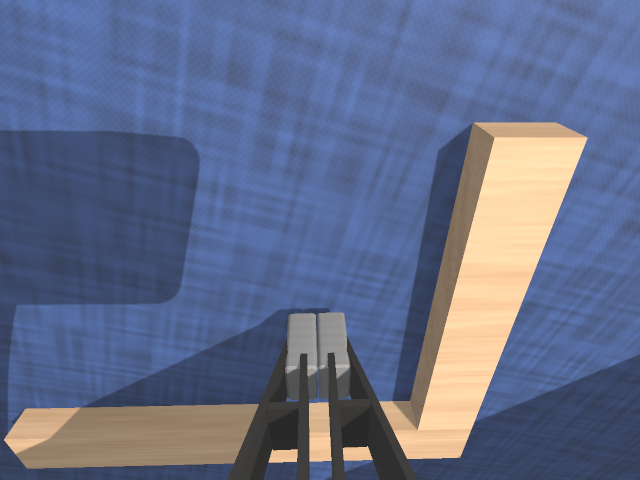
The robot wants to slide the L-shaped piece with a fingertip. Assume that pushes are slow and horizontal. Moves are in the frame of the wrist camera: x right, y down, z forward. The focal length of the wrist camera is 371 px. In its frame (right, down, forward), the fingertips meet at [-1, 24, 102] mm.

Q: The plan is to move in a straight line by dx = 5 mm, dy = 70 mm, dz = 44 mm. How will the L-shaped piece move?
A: It slides along with almost no turn.
